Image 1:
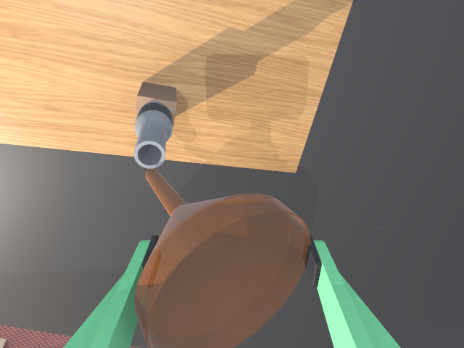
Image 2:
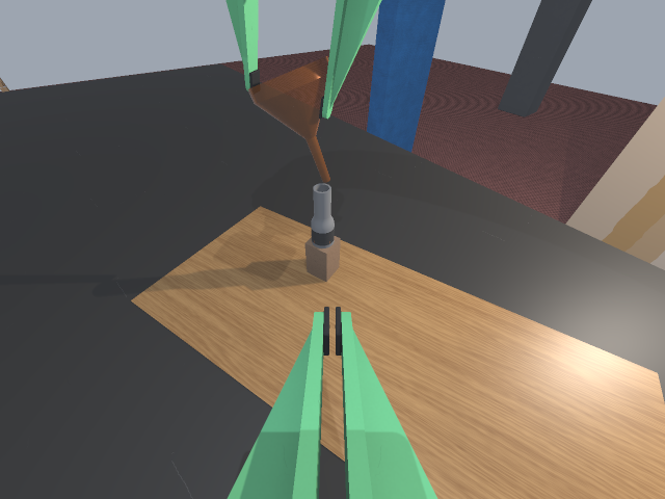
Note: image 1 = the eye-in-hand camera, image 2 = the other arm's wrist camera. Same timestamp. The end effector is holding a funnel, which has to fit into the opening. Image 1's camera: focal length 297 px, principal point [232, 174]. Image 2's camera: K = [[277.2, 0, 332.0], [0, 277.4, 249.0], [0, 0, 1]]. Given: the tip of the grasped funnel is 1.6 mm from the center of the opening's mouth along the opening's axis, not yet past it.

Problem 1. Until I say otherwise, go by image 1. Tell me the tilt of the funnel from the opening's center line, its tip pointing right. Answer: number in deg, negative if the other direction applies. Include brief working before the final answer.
Tip at [151, 174]
50 mm back along its center line: [190, 225]
If it were straight, that would be at [144, 233]
The difference has a component of 44.4 px right
At about 2.42 px/mm, that's 44.4 / 2.42 = 18.3 mm
Its back end leans asin(18.3 / 50) = 21° that way, so its tip points left
So: -21
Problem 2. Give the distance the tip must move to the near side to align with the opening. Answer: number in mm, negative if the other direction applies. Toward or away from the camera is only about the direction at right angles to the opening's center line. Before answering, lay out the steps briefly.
Image 1: tip at [151, 174], opening at [149, 155]
Image 2: tip at [326, 180], opening at [322, 188]
Let g be the gap along the axis, d the offset away from image 1's camera, and s the offset to the right in image 1
s ≈ 2.5 mm
In image 1 it looks 10.4 mm out along the axis: 0.43 g + 0.9 d - 0.02 s = 10.4
In image 2 it looks 6.8 mm out along the axis: 0.85 g + 0.43 d + 0.31 s = 6.8
Solving: g = 1.6 mm, d = 10.8 mm
So: 10.8
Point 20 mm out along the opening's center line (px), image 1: [147, 172]
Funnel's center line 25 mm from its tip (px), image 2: [317, 154]
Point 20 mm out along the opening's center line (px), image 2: [322, 167]
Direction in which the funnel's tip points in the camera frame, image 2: [0.32, 0.77, 0.54]
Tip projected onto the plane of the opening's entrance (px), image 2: [326, 182]
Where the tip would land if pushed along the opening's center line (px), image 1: [152, 173]
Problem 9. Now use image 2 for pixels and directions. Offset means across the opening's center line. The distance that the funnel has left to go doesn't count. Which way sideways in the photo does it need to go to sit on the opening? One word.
left
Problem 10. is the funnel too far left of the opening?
no
